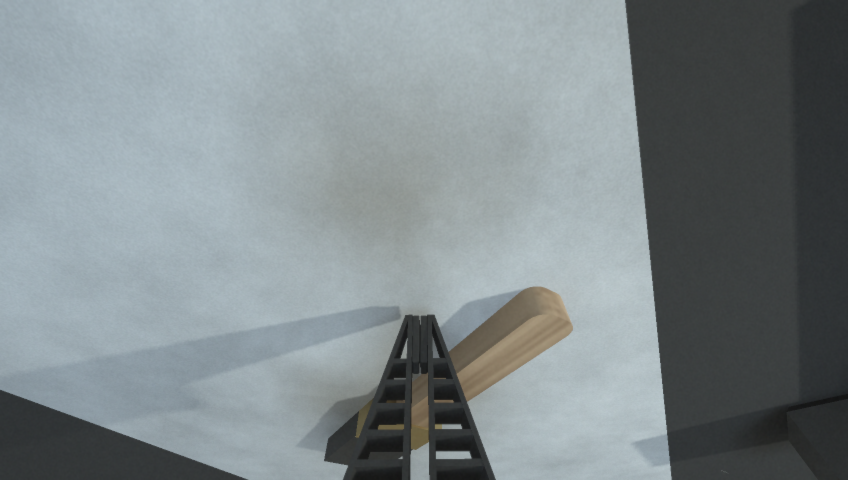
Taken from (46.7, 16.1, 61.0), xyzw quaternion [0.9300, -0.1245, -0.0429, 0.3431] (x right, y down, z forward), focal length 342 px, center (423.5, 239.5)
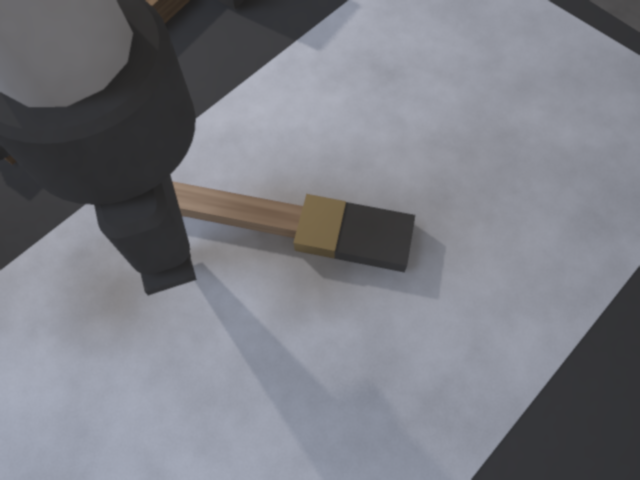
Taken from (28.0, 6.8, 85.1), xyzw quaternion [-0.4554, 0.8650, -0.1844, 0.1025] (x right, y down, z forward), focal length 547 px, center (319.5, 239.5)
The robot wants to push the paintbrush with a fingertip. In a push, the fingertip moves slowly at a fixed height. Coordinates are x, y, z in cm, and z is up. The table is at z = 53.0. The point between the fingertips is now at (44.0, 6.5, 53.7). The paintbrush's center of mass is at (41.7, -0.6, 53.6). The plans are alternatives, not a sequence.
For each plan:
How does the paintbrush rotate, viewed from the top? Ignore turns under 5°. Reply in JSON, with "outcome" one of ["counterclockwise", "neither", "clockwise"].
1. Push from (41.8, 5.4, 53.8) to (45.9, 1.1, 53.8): {"outcome": "clockwise"}
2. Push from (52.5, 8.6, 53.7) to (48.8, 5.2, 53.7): {"outcome": "neither"}
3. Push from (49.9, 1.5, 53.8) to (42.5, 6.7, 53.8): {"outcome": "counterclockwise"}
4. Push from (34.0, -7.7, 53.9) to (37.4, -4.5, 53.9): {"outcome": "neither"}
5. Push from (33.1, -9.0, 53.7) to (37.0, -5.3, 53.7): {"outcome": "neither"}
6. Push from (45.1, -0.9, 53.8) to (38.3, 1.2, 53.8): {"outcome": "counterclockwise"}
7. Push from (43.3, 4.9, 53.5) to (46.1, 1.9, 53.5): {"outcome": "clockwise"}
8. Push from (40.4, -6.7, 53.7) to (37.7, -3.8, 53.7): {"outcome": "clockwise"}
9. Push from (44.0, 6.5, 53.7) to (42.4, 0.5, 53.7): {"outcome": "clockwise"}
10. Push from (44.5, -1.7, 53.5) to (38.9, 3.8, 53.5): {"outcome": "counterclockwise"}
